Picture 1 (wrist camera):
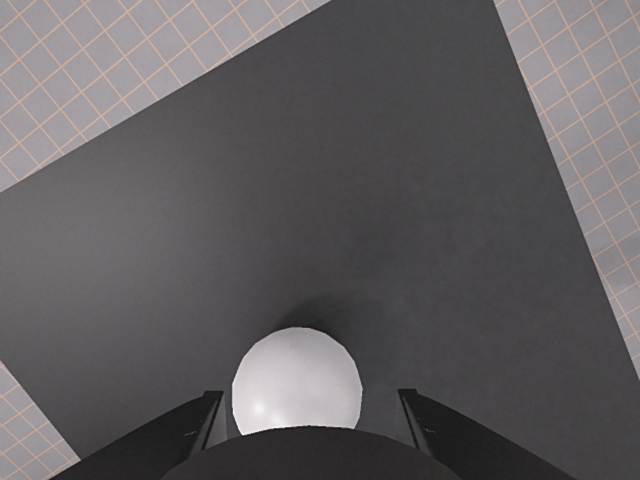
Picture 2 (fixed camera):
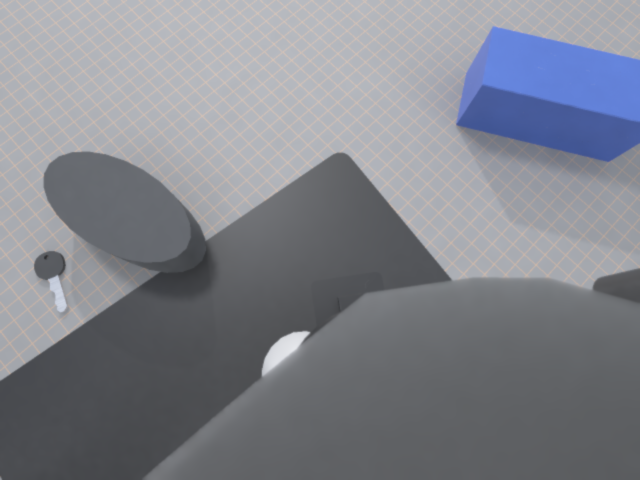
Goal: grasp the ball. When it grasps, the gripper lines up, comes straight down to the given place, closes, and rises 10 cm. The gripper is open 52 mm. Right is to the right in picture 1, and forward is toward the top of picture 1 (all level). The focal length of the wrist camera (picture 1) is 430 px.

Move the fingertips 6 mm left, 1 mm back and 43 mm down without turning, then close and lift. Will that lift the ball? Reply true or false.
false

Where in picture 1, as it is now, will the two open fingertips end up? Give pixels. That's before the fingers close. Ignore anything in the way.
[231, 350] and [360, 349]

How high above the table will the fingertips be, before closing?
43 mm

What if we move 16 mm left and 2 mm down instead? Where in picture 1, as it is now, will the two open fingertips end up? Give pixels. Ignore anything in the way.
[175, 412] and [343, 410]

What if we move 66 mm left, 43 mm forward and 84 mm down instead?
[114, 221] and [226, 221]
